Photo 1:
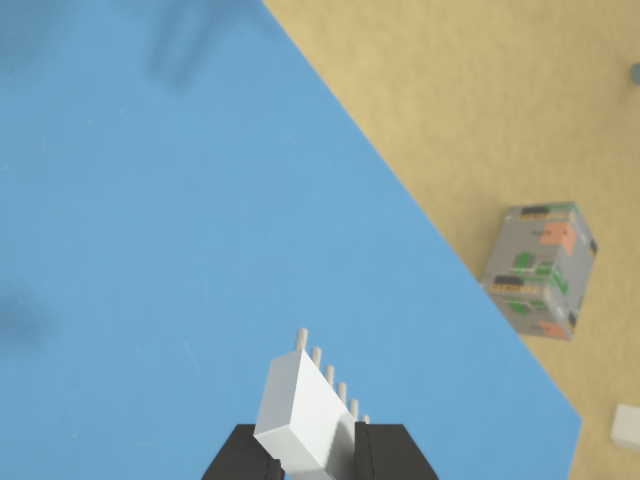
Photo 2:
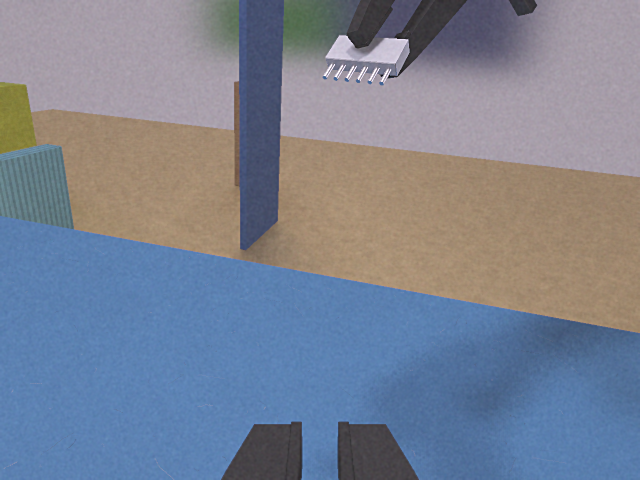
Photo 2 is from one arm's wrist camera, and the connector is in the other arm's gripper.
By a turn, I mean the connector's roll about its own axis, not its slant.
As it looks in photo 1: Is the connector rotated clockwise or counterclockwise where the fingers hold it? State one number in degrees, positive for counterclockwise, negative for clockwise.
29
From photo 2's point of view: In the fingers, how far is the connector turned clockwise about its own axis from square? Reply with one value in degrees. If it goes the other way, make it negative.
29
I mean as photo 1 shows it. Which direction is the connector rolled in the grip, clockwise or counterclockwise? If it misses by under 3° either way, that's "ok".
counterclockwise
